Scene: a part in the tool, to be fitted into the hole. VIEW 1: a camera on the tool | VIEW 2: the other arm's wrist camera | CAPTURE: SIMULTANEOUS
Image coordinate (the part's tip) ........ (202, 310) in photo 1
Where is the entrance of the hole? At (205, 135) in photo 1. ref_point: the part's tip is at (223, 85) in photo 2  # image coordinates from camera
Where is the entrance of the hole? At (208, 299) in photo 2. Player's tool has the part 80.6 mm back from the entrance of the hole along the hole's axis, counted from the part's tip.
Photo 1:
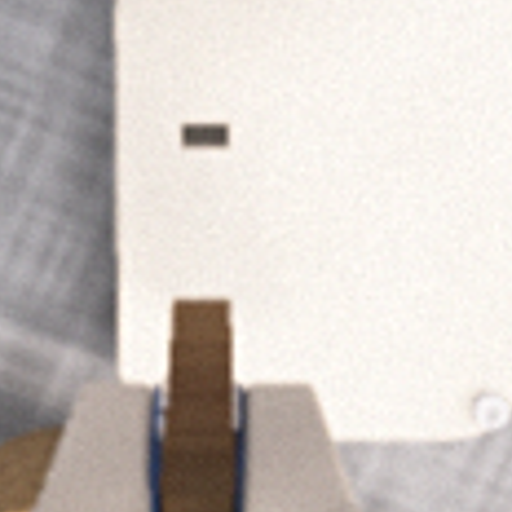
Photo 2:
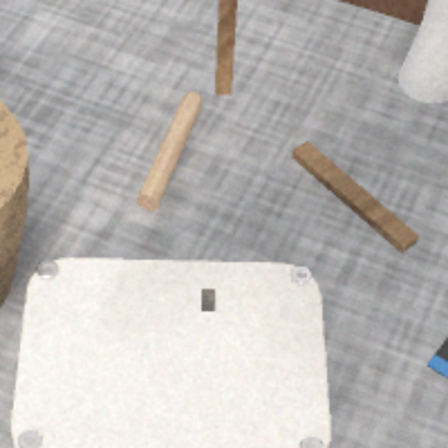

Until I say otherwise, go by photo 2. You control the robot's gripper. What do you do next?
It's lined up and straight, so slide it straight in.
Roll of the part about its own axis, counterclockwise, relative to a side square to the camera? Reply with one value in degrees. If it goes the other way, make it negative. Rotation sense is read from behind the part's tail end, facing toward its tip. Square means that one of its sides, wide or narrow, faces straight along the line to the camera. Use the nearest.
+3
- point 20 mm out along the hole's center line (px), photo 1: (204, 170)
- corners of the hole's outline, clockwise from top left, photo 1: (181, 123), (229, 123), (229, 147), (181, 147)
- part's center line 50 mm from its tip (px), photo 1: (197, 498)
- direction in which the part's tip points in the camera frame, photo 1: [0.00, -0.22, 0.98]
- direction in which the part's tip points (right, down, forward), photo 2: [-0.01, 0.59, 0.81]
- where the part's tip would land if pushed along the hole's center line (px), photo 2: (209, 299)
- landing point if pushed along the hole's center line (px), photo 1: (204, 135)
